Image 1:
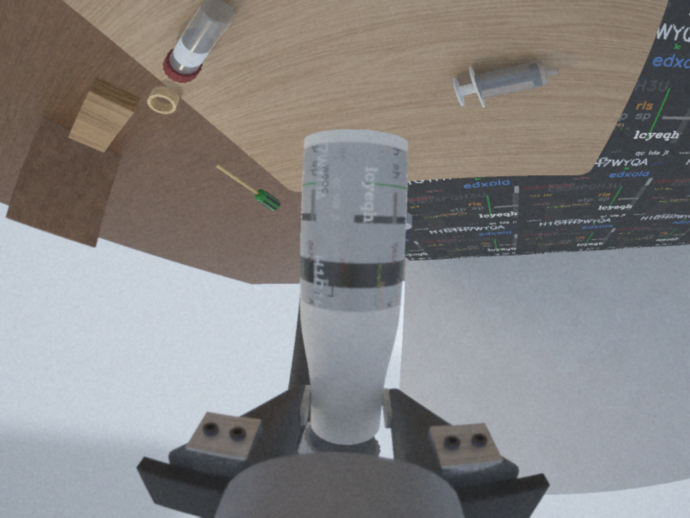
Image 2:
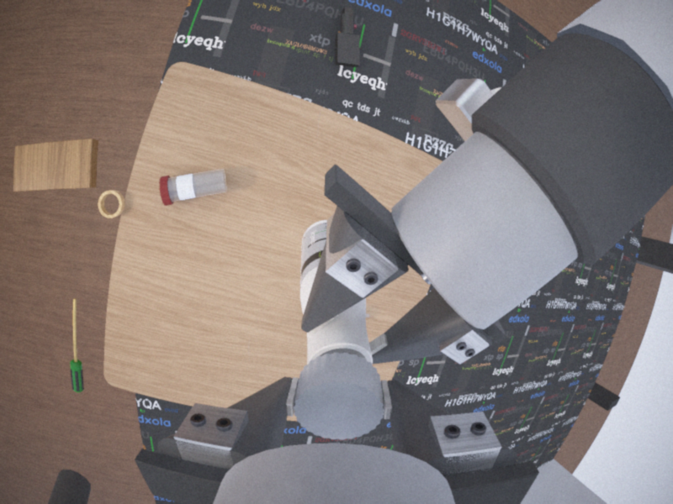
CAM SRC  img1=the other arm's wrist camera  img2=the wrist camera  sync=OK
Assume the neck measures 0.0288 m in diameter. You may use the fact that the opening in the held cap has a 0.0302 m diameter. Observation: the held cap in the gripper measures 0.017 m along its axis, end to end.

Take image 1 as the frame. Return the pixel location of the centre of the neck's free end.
(345, 424)

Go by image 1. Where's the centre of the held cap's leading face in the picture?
(342, 440)

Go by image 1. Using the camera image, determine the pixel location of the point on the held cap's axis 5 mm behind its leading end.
(340, 449)

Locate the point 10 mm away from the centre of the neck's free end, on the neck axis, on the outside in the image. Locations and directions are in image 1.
(344, 441)

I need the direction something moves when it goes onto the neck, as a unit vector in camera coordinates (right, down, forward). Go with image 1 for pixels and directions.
[0.03, -0.99, -0.14]

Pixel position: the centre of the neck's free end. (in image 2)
(340, 365)

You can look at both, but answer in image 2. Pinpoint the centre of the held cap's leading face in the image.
(339, 383)

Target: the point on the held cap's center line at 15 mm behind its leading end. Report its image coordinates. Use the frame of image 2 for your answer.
(338, 409)

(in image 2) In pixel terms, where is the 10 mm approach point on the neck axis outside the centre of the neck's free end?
(342, 383)

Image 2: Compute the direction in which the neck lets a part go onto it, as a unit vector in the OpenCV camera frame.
[-0.07, -0.51, 0.86]

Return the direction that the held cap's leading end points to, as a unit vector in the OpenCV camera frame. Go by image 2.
[0.03, -0.34, 0.94]

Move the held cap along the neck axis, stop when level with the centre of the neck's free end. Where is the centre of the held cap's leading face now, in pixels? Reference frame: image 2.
(337, 365)

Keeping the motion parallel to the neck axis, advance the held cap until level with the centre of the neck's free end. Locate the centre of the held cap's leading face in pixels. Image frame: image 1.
(343, 423)

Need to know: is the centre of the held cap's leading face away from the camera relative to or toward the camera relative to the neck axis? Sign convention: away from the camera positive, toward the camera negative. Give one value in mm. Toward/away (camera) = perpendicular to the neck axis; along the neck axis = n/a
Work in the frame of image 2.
0

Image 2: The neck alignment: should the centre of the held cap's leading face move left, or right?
right

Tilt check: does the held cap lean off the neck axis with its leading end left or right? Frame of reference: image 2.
right

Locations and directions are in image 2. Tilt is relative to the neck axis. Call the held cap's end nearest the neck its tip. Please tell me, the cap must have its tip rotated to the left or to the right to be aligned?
To the left.

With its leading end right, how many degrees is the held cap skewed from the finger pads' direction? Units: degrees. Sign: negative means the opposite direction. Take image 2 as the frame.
0.0

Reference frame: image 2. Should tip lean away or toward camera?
toward

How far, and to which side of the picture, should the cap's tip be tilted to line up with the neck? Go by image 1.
11.6° to the left

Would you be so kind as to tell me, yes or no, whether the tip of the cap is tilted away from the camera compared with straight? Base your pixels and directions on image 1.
Yes

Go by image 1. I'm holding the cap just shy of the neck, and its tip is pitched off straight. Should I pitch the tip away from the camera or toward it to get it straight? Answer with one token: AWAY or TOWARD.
TOWARD
